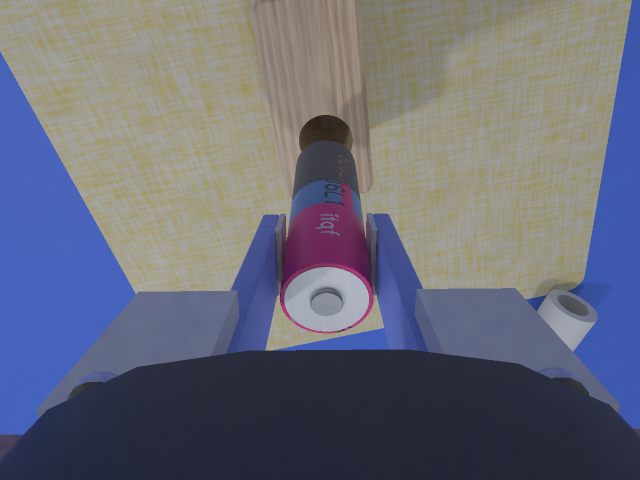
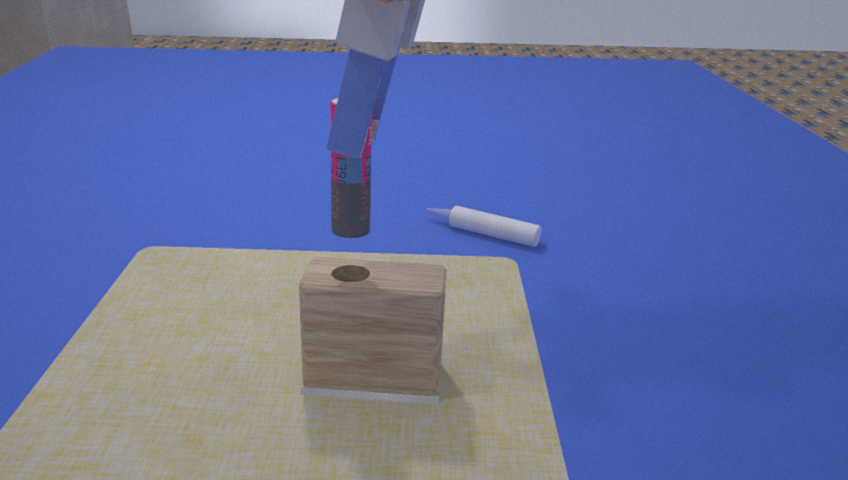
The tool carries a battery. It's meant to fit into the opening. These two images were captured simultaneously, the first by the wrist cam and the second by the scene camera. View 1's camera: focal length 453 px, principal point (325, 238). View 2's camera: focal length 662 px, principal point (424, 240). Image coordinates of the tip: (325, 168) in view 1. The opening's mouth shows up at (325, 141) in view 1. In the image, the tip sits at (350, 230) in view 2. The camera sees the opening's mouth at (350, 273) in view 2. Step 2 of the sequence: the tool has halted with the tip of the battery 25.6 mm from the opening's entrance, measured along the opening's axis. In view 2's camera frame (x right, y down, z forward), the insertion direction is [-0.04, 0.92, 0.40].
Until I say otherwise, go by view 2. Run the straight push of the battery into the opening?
Yes. It's lined up and straight, so push it straight in.
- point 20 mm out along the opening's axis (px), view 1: (325, 162)
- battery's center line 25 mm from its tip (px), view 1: (326, 202)
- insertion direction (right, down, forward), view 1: [0.00, -0.56, 0.83]
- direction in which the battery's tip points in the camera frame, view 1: [0.00, -0.55, 0.83]
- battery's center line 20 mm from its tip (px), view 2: (351, 196)
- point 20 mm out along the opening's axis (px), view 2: (350, 240)
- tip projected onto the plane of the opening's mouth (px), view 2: (351, 273)
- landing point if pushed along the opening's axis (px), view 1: (325, 140)
